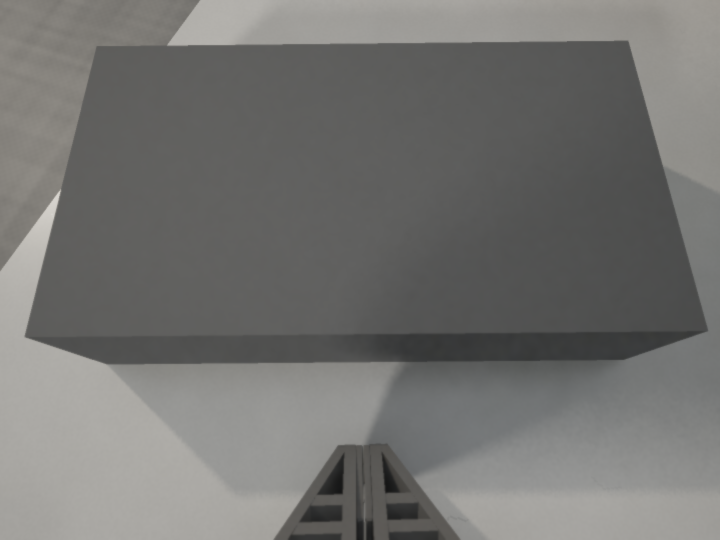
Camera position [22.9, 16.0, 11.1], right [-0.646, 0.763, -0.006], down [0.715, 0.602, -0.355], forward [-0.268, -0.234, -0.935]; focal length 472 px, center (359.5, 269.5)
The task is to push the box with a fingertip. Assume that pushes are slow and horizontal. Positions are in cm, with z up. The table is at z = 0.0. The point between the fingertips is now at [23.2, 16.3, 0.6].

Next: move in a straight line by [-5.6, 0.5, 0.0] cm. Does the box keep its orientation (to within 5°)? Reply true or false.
false
